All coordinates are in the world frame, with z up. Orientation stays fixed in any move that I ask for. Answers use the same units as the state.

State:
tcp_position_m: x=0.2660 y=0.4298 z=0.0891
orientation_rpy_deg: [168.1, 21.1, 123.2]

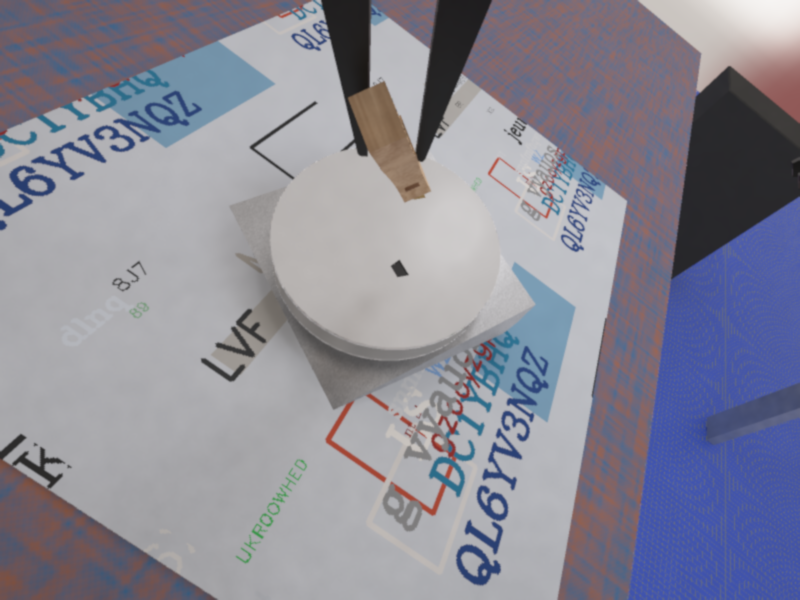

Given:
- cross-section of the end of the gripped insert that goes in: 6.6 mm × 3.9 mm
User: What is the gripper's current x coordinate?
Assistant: 0.2660
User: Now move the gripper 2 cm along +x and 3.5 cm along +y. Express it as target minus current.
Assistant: x=0.0200 y=0.0350 z=0.0000
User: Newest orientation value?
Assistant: [168.1, 21.1, 123.2]
